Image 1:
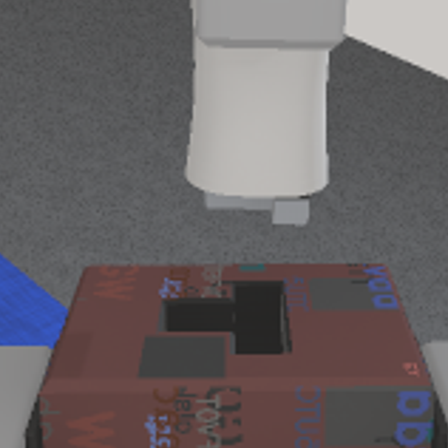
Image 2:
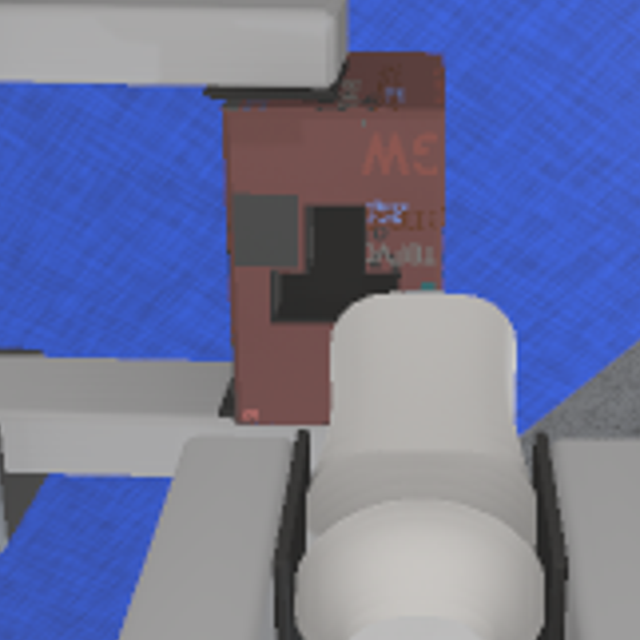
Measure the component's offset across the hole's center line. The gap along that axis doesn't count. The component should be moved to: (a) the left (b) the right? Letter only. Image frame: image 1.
a

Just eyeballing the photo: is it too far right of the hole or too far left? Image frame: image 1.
It's too far right.

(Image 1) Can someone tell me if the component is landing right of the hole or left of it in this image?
It's landing right of it.

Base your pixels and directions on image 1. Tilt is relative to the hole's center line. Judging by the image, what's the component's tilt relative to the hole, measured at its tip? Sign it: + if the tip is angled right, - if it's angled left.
-2.3°

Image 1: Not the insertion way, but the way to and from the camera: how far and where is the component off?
11 mm too far from the camera

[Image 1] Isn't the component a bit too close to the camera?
No

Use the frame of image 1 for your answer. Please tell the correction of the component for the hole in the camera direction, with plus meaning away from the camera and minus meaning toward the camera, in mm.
-11 mm
